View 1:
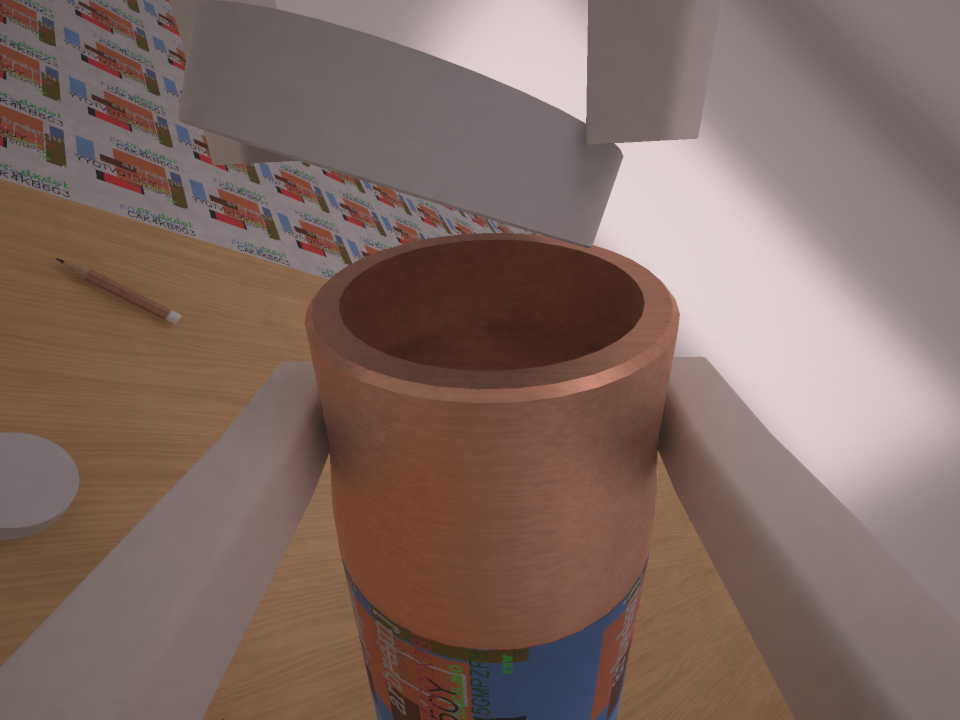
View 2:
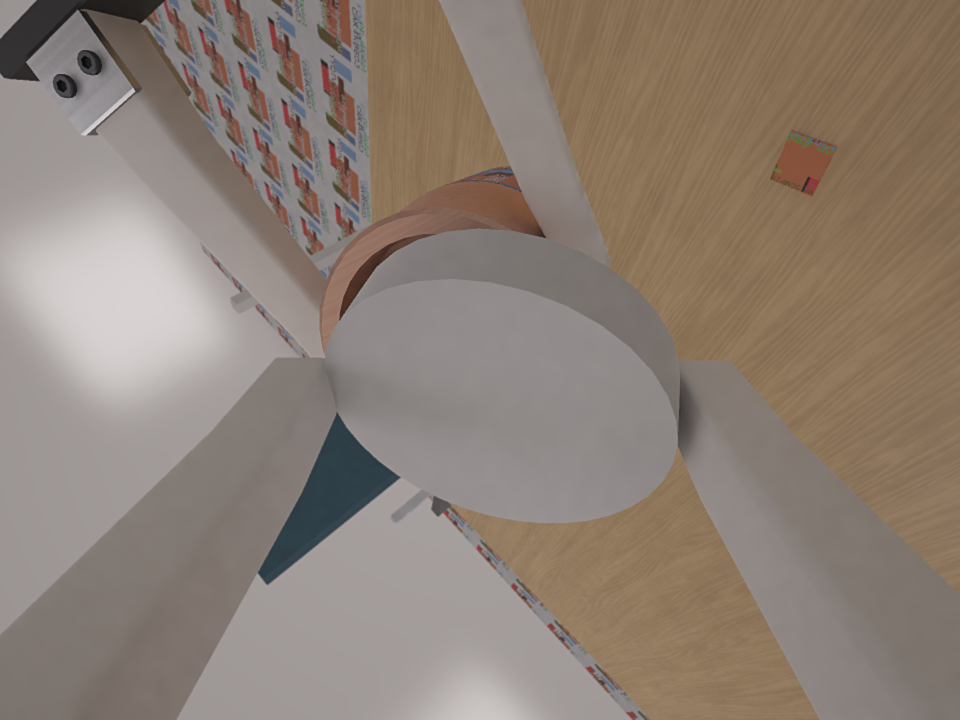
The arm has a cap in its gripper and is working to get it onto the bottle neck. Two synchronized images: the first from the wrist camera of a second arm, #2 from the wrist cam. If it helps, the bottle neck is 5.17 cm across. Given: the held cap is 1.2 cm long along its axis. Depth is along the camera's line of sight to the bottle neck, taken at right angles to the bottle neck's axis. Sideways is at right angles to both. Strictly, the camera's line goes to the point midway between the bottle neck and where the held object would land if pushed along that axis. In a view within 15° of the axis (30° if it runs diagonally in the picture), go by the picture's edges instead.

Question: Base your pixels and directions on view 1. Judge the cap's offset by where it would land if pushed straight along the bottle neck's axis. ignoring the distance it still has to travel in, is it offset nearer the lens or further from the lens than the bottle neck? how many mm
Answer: further from the lens, 9 mm
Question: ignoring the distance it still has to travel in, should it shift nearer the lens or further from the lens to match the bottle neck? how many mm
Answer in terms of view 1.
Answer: nearer the lens, 9 mm
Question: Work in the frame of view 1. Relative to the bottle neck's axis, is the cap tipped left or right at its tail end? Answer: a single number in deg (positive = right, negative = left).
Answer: 19
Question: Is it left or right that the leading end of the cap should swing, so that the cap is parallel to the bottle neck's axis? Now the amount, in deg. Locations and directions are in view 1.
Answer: 19 deg right
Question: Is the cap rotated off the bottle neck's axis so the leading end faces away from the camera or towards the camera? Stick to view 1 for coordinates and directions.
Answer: towards
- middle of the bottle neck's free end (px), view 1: [490, 290]
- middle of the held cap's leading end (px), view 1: [400, 188]
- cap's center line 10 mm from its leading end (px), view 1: [418, 116]
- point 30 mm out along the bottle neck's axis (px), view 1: [487, 50]
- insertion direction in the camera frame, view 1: [0.02, 0.85, 0.52]
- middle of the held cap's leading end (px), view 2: [507, 370]
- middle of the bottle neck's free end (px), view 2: [440, 341]
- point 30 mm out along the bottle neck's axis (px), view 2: [395, 407]
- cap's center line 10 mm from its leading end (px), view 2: [493, 413]
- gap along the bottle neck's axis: 0.013 m
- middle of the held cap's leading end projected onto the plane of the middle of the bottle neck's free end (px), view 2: [515, 346]
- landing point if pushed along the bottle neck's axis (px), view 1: [408, 270]
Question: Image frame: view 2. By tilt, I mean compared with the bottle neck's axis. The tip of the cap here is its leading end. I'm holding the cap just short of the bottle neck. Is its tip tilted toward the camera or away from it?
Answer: Toward the camera.
